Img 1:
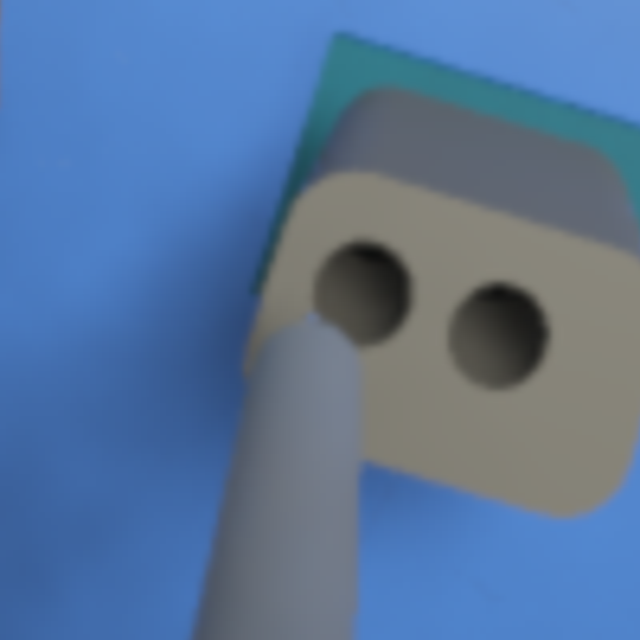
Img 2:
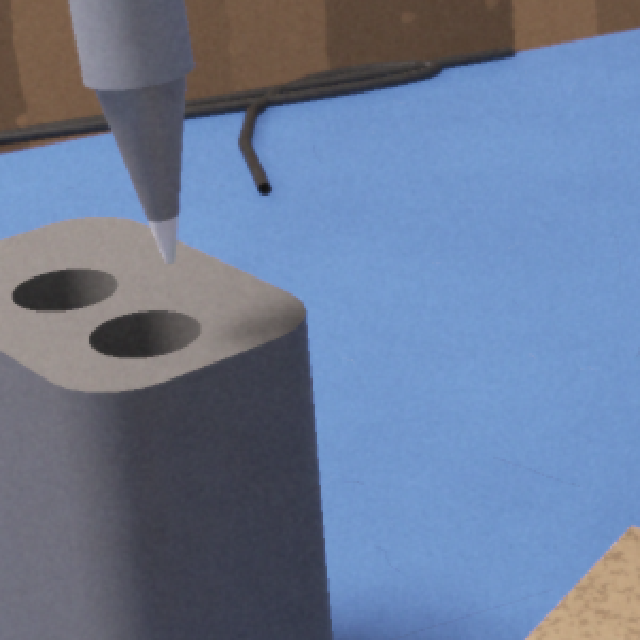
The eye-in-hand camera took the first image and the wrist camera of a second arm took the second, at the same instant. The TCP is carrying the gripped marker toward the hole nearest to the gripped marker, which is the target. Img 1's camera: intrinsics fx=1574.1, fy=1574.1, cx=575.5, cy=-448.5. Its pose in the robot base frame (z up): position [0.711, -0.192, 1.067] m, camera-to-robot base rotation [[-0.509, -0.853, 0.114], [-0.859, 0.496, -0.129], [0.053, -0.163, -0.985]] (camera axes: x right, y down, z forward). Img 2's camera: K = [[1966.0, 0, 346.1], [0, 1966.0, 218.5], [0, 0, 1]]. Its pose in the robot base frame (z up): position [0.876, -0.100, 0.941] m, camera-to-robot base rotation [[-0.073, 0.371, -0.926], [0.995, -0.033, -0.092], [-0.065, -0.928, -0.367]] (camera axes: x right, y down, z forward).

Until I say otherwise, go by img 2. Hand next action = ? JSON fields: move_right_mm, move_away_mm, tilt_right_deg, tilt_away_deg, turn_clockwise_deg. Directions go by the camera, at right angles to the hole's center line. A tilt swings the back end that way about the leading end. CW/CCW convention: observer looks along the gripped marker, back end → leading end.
{"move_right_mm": -3.8, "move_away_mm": 3.7, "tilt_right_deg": 3, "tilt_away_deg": -3, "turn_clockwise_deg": 0}
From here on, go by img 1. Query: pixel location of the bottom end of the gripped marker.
(313, 317)
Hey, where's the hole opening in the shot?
(362, 293)
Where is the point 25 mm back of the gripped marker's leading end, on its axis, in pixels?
(304, 388)
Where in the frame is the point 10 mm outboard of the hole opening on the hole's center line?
(356, 317)
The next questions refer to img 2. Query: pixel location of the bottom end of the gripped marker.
(170, 262)
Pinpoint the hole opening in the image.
(145, 333)
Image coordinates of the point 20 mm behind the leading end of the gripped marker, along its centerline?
(142, 96)
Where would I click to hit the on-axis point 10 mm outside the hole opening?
(136, 256)
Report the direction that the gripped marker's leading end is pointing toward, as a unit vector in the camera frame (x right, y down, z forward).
[0.13, 0.94, 0.33]
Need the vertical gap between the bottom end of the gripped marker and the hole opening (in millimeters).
10.4
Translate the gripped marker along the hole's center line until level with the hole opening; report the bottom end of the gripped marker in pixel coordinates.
(179, 343)
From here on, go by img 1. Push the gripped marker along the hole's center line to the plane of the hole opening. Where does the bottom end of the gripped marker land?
(322, 293)
